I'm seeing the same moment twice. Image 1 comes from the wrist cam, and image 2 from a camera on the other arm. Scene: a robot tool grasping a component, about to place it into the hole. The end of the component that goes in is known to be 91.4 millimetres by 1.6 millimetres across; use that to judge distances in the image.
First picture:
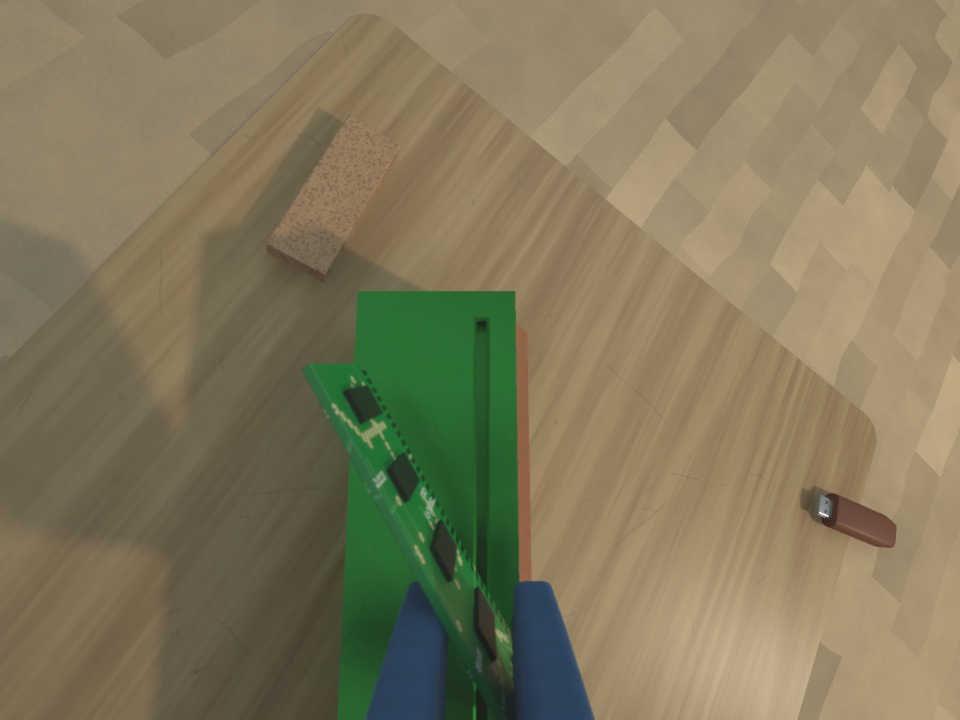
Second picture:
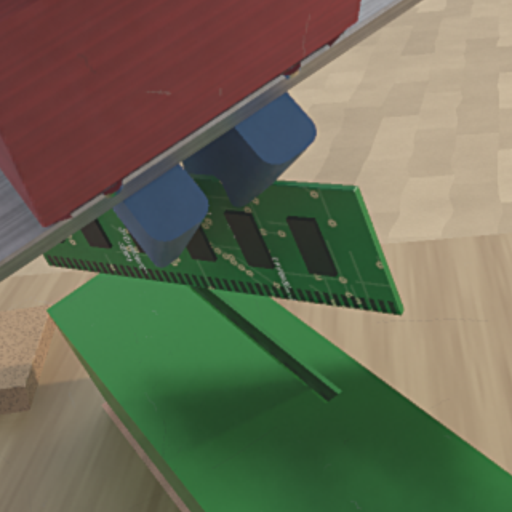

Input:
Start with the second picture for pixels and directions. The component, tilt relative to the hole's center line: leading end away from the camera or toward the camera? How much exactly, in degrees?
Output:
10° away
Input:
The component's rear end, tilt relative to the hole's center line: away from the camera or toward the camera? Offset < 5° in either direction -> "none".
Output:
toward
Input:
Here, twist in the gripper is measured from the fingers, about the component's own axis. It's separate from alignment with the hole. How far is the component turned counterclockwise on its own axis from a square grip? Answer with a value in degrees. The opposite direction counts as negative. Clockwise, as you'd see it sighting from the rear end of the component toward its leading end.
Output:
29
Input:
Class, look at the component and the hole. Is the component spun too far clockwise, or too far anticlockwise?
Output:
anticlockwise
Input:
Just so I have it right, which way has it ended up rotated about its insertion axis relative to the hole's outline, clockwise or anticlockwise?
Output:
Anticlockwise
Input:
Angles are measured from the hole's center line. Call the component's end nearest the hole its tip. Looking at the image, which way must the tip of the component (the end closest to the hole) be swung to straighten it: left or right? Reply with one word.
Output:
right
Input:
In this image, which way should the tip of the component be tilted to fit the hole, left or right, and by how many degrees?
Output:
Right, 2 degrees
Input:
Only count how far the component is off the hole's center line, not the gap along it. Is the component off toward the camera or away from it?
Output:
toward
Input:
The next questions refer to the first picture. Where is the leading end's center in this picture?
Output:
[467, 562]
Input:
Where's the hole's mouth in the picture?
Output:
[481, 513]
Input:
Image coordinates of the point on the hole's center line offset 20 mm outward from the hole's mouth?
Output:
[481, 525]
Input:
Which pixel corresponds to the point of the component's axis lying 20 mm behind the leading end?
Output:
[465, 610]
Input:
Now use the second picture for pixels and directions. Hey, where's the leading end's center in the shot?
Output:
[208, 286]
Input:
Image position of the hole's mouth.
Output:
[228, 310]
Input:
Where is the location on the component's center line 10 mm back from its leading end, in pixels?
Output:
[191, 252]
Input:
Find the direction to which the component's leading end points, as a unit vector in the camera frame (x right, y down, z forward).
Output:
[0.32, 0.77, 0.55]
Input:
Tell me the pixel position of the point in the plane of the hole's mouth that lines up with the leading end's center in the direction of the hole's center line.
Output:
[234, 331]
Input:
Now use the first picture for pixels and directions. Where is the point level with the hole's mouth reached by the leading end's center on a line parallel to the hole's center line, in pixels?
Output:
[469, 550]
